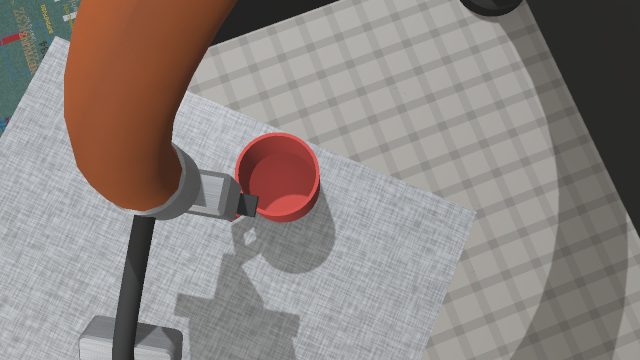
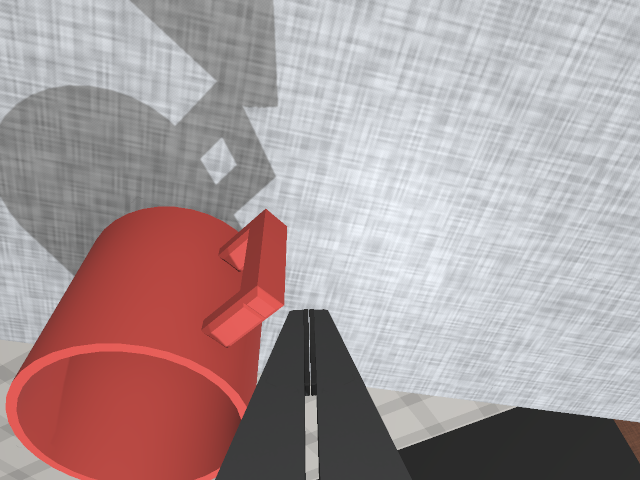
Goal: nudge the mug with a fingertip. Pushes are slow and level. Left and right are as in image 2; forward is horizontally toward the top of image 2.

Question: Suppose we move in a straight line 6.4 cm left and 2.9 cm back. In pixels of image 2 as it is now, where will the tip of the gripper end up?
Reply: (129, 379)

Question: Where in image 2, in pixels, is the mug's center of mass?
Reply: (171, 323)

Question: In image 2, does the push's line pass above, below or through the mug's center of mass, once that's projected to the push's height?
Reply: Above it

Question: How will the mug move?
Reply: It slides, and turns counterclockwise by about 25° (seen from above).
